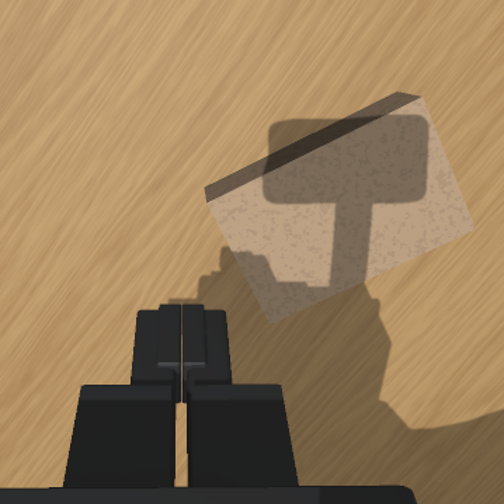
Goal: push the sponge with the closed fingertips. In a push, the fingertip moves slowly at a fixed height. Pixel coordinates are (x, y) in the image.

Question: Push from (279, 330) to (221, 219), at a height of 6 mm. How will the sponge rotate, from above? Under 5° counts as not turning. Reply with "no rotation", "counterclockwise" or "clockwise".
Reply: clockwise
